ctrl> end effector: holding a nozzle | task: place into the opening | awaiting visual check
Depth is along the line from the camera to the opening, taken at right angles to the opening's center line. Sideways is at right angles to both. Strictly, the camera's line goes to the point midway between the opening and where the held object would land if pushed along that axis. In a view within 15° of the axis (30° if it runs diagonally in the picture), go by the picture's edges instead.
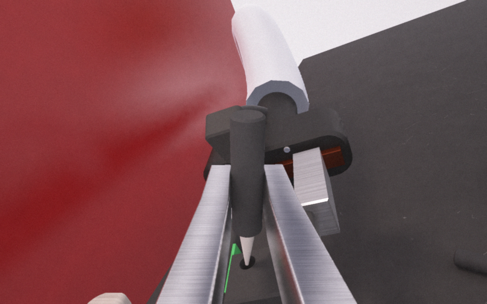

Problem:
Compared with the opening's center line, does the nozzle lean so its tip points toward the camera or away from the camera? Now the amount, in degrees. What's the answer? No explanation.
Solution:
Away, 9°
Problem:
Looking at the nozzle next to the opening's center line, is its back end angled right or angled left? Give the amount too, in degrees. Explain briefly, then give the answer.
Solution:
Tip at (246, 264)
50 mm back along its center line: (247, 183)
If it were straight, that would be at (206, 190)
The difference has a component of 38.0 px right
At about 2.17 px/mm, that's 38.0 / 2.17 = 17.5 mm
Its back end leans asin(17.5 / 50) = 20° that way, so its tip points left
Answer: Right, 20°
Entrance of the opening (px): (247, 262)
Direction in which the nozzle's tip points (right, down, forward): [0.00, 0.91, 0.42]
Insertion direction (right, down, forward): [0.38, 0.84, 0.38]
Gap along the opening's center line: 1.1 mm
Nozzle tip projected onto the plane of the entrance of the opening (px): (247, 265)
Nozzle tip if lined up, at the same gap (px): (246, 261)
